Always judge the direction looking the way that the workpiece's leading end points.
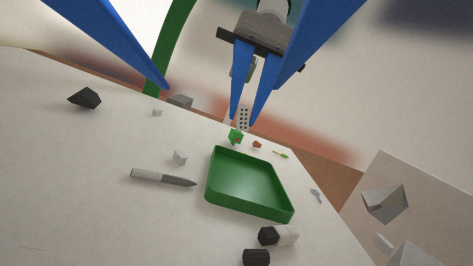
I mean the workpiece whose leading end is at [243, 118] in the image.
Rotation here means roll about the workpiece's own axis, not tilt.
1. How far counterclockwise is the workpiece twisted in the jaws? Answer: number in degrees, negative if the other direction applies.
-18
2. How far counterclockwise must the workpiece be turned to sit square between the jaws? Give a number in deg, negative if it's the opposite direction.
18
